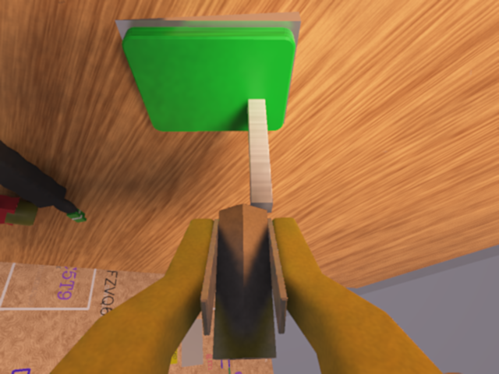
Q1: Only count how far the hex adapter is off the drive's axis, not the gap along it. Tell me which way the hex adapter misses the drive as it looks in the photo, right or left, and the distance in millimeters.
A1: Left, 5.4 millimeters
